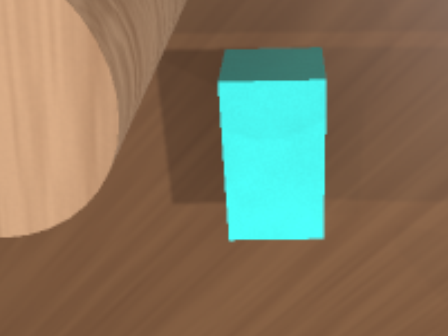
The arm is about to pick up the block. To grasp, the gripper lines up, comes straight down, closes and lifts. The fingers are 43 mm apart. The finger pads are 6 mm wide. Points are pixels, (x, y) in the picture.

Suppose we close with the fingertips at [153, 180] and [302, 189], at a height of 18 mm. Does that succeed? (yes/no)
no
